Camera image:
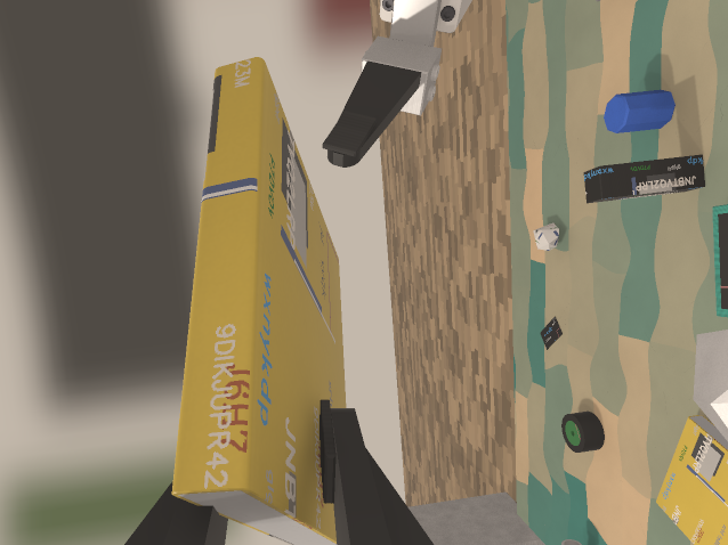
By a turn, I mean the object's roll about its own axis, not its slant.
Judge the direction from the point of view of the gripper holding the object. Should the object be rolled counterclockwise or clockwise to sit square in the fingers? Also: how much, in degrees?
clockwise, 16.4°
